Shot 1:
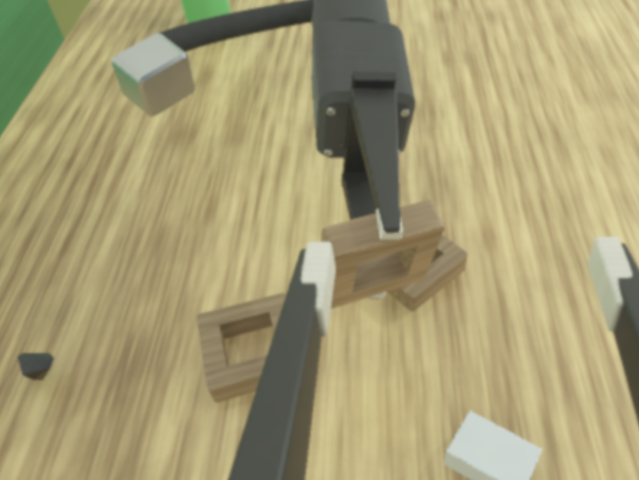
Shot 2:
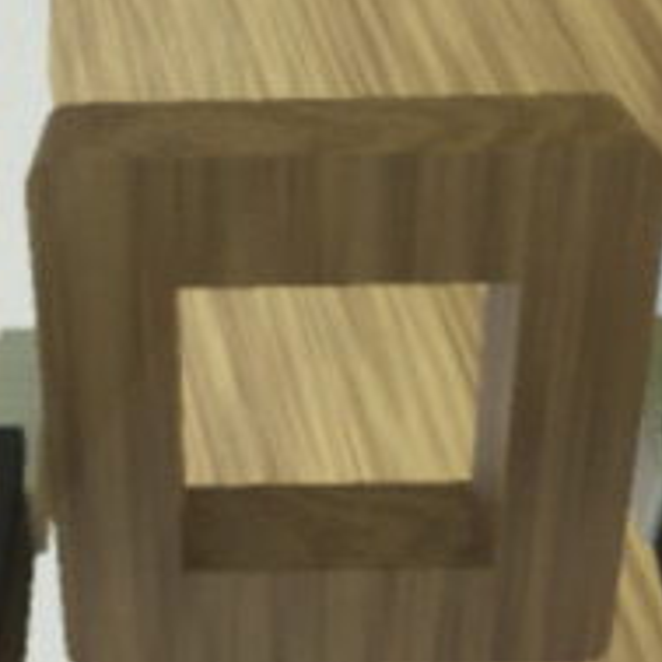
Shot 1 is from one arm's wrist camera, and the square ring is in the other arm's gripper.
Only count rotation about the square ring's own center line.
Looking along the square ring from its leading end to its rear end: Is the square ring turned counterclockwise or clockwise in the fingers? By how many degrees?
0°
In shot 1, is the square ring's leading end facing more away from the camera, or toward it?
toward
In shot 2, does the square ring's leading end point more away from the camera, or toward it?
away
